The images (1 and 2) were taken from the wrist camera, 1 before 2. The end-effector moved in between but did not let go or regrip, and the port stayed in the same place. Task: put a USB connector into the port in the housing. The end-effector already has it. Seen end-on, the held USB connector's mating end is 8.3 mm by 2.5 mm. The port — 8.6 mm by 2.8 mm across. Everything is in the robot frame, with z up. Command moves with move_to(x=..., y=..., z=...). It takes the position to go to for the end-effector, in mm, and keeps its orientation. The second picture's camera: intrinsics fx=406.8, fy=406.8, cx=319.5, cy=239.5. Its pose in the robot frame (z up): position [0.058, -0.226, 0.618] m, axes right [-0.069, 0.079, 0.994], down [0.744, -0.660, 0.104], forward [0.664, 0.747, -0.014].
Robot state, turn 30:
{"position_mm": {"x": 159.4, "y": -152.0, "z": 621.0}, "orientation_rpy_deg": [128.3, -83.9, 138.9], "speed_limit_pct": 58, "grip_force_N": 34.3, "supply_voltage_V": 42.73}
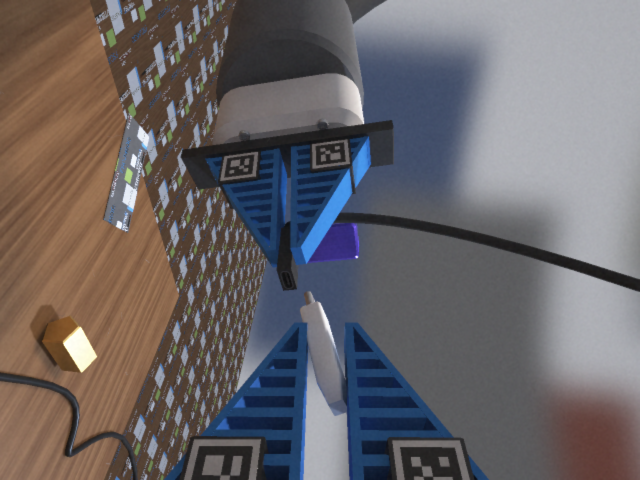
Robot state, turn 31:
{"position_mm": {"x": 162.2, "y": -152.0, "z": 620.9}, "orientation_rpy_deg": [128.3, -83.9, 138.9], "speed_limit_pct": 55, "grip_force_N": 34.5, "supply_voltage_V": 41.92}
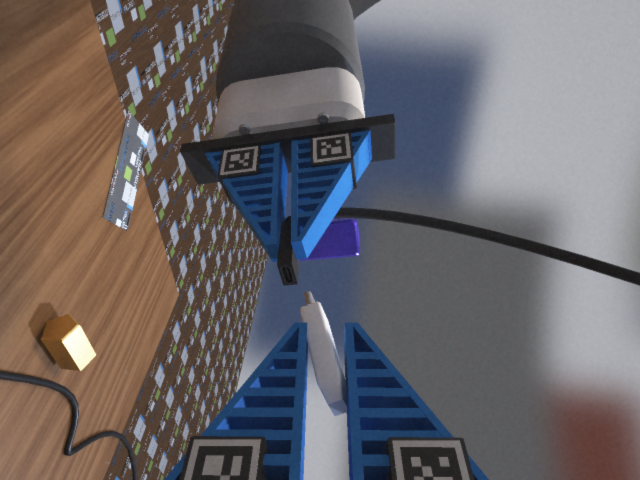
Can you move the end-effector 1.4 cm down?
move_to(x=162.2, y=-152.0, z=606.9)
